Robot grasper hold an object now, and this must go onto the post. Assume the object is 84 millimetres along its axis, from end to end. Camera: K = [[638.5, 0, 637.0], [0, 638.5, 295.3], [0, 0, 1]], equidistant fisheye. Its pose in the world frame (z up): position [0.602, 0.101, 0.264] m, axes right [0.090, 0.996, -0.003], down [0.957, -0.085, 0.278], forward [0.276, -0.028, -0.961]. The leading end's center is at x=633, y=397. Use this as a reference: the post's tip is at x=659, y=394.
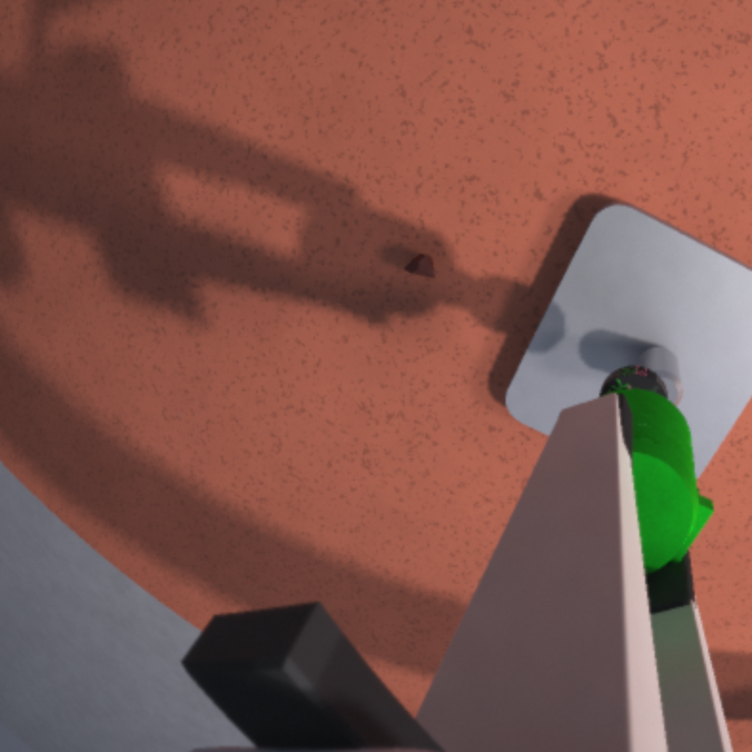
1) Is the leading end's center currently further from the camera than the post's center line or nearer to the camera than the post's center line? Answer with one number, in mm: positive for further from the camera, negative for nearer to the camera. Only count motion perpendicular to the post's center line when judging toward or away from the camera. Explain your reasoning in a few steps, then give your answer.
Leading end at x=633, y=397, post at x=659, y=394
Gap along the axis ≈ 15.3 mm
Pushed straight on, it lands at x=634, y=380
Its miss has a component of 14.1 px nearer to the camera
Scale that way ≈ 2.37 px/mm
Offset = 14.1 / 2.37 = 5.9 mm
=> -5.9
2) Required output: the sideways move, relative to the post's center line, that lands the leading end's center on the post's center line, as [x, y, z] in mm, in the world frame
[6.5, 9.2, 0.0]
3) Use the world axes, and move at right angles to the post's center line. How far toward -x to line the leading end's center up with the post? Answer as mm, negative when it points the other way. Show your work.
Move to the right ≈ 9.5 mm, along [0.06, 1.00, 0.00]
Move further from the camera ≈ 6.0 mm, along [1.00, -0.06, 0.00]
x: 9.5 × 0.06 + 6.0 × 1.0 = 6.6 mm
=> -6.6
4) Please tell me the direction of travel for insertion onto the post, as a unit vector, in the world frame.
[0.00, 0.00, -1.00]
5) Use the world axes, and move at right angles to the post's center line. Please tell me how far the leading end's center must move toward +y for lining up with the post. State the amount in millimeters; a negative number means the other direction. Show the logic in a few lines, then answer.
Move to the right ≈ 9.5 mm, along [0.06, 1.00, 0.00]
Move further from the camera ≈ 6.0 mm, along [1.00, -0.06, 0.00]
y: 9.5 × 1.0 + 6.0 × -0.06 = 9.1 mm
=> 9.1
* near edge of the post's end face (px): x=659, y=377
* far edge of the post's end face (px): x=659, y=410
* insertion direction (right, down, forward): [0.00, -0.28, 0.96]
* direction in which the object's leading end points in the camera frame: [0.03, -0.20, 0.98]
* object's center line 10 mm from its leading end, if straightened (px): x=633, y=409
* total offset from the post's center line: 11.3 mm
